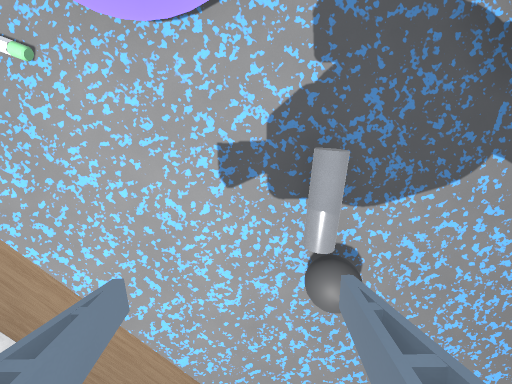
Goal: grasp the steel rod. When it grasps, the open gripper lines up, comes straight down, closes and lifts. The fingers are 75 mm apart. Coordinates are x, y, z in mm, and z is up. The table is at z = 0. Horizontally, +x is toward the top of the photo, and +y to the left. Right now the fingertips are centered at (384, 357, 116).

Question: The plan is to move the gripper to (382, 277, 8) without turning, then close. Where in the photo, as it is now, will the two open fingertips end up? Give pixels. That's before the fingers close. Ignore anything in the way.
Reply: (301, 206) and (399, 204)

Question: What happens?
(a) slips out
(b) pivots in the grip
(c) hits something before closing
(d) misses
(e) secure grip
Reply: e
